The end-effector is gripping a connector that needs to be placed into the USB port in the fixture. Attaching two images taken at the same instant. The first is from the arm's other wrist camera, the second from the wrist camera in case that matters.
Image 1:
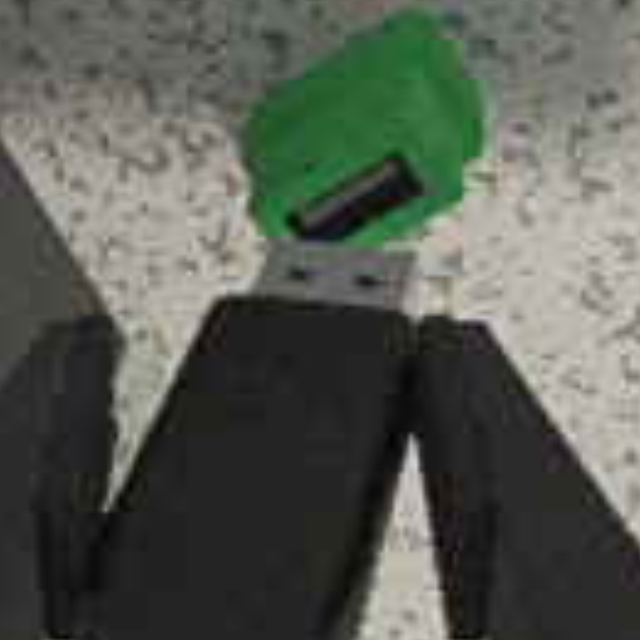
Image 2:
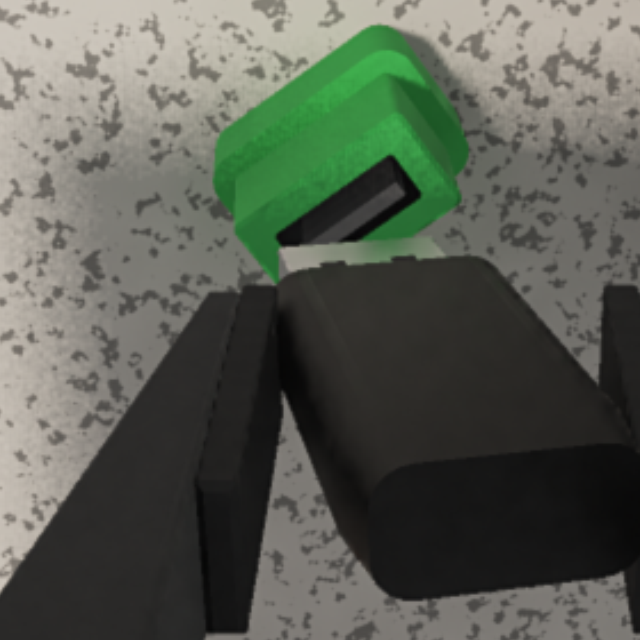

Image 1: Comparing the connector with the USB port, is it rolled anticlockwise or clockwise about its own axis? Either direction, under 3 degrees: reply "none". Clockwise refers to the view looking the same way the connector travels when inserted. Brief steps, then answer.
Across its tip, its midline runs from (273, 260) to (419, 275)
Matched to the USB port, that would run from (286, 297) to (407, 236)
So it's rolled about 35° clockwise
So: clockwise

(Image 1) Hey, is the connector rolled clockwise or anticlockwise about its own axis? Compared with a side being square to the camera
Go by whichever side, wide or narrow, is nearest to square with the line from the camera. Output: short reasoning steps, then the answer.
Across its tip, its midline runs from (273, 260) to (419, 275)
Square to the camera, that would run from (276, 242) to (415, 293)
So it's rolled about 17° anticlockwise
So: anticlockwise

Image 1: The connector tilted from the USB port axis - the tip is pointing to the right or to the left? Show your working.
Tip at (345, 267)
30 mm back along its center line: (262, 492)
If it were straight, that would be at (320, 472)
The difference has a component of 56.1 px to the left
At about 15.26 px/mm, that's 56.1 / 15.26 = 3.7 mm
Its rear end leans asin(3.7 / 30) = 7° that way, so its tip points to the right
So: right
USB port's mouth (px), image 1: (353, 205)
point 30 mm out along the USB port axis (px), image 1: (332, 377)
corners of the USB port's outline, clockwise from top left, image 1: (280, 218), (398, 149), (427, 192), (310, 259)
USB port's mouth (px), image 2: (348, 215)
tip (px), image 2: (356, 269)
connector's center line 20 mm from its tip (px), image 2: (410, 357)
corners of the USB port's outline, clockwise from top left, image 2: (272, 235), (391, 152), (424, 195), (306, 277)
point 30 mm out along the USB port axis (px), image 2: (370, 365)
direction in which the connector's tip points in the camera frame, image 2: [-0.22, -0.35, 0.91]
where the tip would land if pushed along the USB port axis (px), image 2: (348, 215)
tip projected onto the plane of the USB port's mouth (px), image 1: (353, 206)

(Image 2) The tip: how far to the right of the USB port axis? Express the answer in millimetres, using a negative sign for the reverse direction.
0.0

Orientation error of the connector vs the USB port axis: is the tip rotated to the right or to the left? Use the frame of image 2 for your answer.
left

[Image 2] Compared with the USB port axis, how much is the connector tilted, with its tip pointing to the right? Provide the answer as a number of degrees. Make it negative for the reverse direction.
-8
